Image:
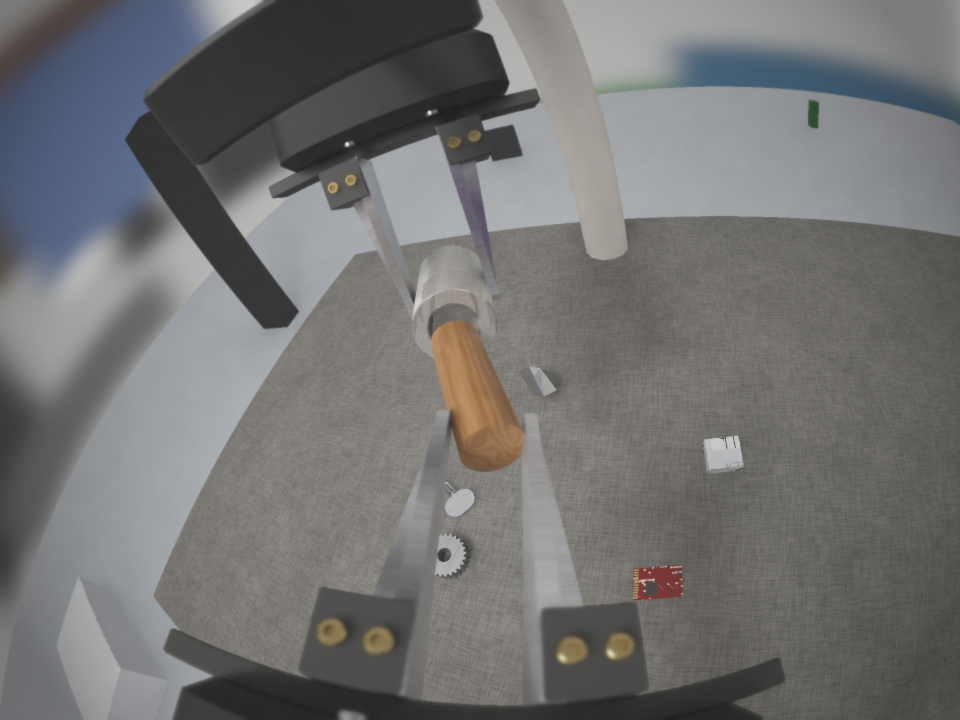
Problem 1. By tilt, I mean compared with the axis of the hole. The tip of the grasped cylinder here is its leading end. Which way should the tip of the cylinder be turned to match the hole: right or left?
Right
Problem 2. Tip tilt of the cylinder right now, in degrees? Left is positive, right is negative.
+9°
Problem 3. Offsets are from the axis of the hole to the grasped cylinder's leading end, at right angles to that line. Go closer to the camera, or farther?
Closer.
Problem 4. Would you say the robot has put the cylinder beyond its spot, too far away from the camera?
Yes
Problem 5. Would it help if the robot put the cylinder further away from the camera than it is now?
No
